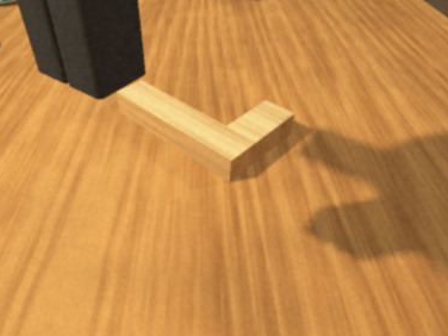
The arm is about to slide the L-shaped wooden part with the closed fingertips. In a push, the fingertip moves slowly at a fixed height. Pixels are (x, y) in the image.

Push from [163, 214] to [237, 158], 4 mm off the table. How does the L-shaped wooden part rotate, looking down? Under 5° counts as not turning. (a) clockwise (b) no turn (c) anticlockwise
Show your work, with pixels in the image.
In the image, it goes mostly right.
The center of mass is at [202, 126].
The push's line passes below the center of mass.
Pushing right, below the center of mass, turns it counterclockwise.
Answer: c
